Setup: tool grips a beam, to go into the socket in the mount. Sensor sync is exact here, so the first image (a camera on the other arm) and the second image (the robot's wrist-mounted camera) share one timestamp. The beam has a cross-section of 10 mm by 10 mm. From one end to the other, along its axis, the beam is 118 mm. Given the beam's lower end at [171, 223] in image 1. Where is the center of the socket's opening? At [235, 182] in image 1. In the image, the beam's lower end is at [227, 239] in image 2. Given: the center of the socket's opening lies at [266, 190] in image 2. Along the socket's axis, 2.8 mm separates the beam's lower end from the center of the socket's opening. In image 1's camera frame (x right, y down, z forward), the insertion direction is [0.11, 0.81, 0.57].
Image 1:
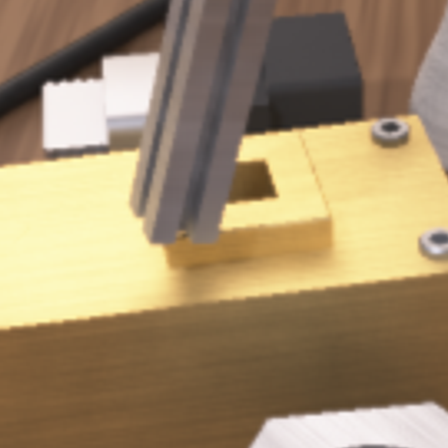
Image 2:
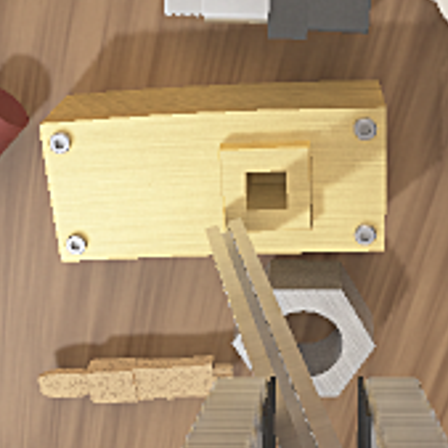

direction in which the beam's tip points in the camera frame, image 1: [-0.14, 0.82, 0.56]
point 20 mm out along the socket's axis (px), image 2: [262, 220]
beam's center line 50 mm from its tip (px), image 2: [263, 332]
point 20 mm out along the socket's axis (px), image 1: [230, 64]

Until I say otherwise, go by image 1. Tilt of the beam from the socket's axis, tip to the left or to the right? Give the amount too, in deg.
left, 14 degrees

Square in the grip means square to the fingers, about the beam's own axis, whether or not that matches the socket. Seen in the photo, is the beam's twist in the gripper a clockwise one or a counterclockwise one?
It's a counterclockwise twist.

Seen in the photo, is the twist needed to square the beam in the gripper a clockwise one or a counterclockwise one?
It's a clockwise twist.
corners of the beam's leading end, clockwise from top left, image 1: [127, 204], [193, 202], [217, 242], [149, 245]
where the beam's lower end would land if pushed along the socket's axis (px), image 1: [173, 239]

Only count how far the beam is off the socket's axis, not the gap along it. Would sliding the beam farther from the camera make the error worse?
No

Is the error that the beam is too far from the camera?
No
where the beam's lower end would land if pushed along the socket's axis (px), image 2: [228, 234]

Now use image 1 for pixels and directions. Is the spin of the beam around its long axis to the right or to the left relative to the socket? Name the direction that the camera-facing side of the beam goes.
right

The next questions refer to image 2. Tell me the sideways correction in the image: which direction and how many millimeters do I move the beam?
Right, 7.9 mm

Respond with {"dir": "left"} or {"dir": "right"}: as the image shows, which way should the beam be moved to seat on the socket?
{"dir": "right"}
